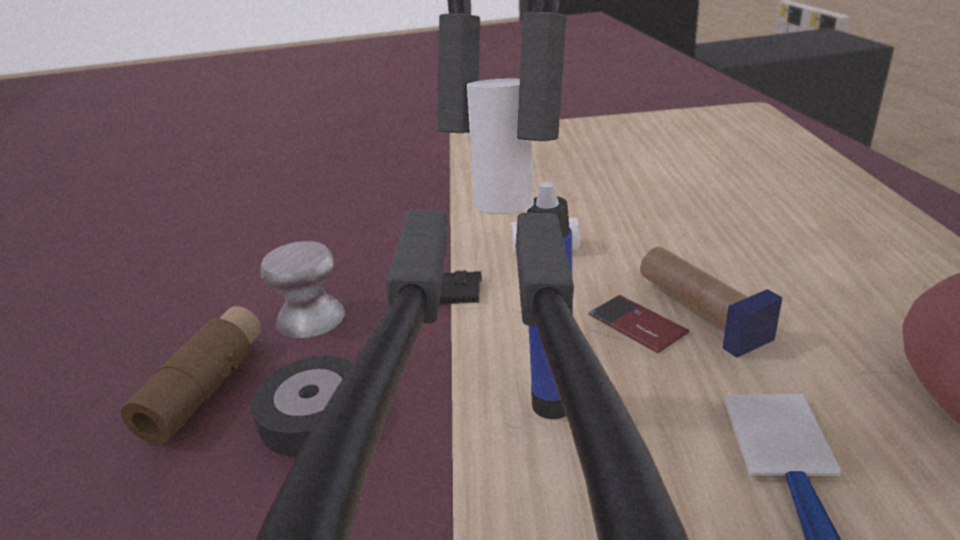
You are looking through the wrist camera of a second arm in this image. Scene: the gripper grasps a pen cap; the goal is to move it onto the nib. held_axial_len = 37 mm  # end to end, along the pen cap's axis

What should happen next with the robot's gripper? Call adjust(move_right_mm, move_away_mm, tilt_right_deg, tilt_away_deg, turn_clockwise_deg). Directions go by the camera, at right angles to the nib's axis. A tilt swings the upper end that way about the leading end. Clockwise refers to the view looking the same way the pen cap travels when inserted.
adjust(14.0, 17.1, -1, -8, 0)
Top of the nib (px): (546, 184)
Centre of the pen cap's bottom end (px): (504, 205)
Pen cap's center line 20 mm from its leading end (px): (501, 141)
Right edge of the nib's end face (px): (553, 184)
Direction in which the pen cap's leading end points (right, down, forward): [0.06, 0.92, 0.39]
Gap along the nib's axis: 1 mm
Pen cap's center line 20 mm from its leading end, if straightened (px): (500, 144)
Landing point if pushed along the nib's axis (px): (504, 209)
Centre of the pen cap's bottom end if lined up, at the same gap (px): (546, 180)
